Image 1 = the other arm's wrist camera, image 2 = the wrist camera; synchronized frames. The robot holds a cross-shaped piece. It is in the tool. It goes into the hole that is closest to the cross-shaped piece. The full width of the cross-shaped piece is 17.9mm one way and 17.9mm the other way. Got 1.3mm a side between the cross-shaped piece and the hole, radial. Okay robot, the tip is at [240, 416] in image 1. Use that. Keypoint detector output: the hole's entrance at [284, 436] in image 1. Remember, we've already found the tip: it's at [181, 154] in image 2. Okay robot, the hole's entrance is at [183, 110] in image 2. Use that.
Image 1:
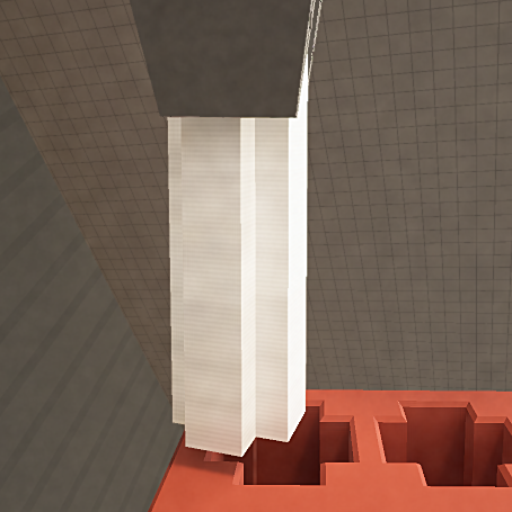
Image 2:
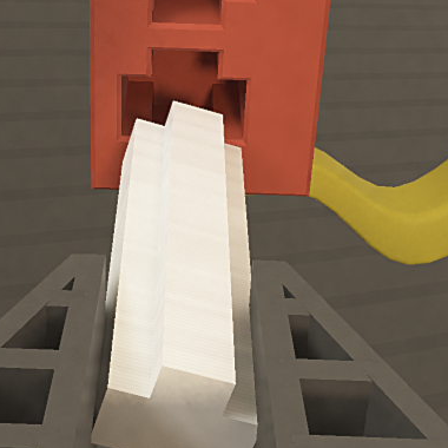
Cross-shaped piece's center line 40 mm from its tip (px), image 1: [239, 152]
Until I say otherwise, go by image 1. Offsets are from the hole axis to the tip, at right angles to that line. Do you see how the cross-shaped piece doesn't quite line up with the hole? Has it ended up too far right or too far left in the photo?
It's ended up too far left.
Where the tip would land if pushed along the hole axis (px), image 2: [181, 146]
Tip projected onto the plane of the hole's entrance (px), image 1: [240, 436]
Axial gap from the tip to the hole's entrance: 3 mm
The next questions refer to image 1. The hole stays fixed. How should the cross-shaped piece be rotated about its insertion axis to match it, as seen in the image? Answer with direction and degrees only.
counterclockwise 15 degrees
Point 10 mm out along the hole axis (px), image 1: [284, 373]
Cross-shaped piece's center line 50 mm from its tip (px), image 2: [177, 337]
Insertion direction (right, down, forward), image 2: [0.03, -0.51, 0.86]
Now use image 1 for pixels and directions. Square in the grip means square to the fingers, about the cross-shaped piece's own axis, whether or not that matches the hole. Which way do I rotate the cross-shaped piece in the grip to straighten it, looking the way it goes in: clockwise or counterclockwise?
counterclockwise
